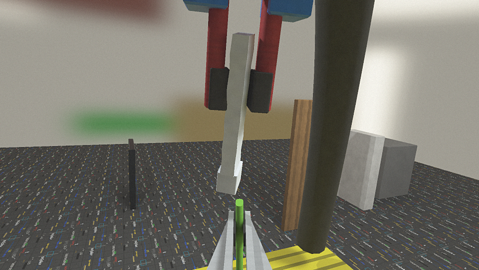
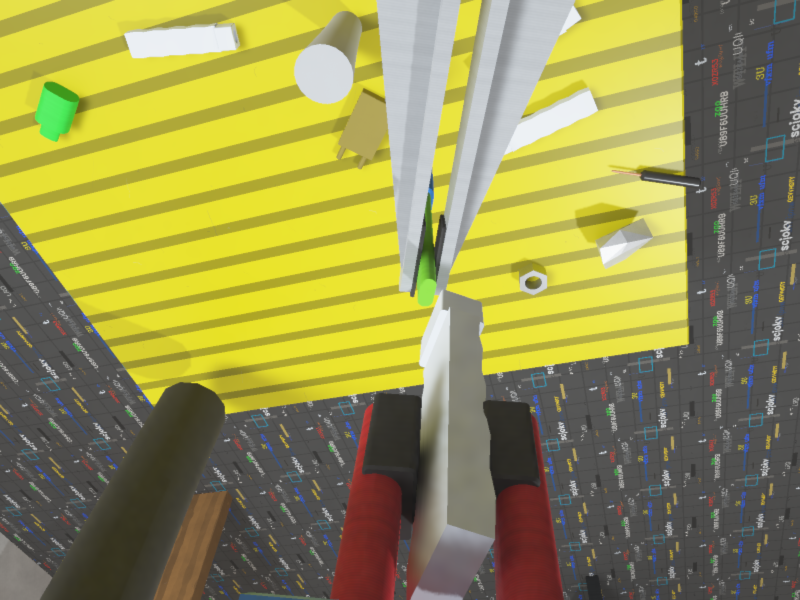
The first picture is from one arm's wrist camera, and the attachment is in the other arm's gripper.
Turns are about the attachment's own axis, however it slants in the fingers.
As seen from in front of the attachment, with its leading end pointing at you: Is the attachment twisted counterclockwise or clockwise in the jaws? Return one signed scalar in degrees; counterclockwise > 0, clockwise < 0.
+16.9
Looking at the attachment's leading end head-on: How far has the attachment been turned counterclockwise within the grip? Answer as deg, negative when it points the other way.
+16.9
